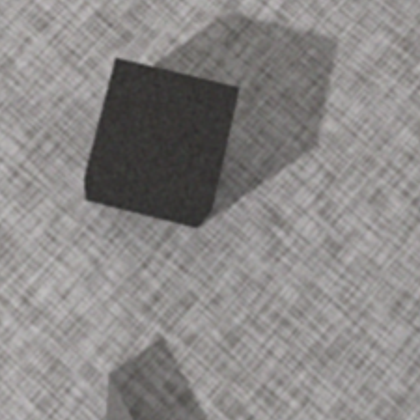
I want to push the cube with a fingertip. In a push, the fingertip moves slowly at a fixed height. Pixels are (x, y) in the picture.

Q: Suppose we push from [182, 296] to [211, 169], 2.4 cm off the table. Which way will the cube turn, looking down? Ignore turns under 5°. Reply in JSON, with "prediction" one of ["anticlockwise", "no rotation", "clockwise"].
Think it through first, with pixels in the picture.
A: In the picture, it goes mostly up.
The center of mass is at [158, 147].
The push's line passes right of the center of mass.
Pushing up, right of the center of mass, turns it counterclockwise.
Answer: {"prediction": "anticlockwise"}
